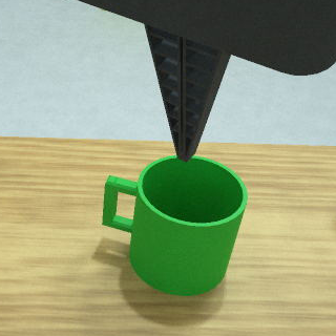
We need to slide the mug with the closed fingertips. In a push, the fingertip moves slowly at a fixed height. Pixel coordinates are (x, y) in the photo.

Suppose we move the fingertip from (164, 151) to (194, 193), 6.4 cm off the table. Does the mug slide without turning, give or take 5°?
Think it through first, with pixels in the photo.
In the photo, it goes mostly down.
The center of mass is at (176, 228). Projected to the push's height, it's at (181, 204).
The push's line passes right of the center of mass.
Pushing down, right of the center of mass, turns it clockwise.
Answer: No.
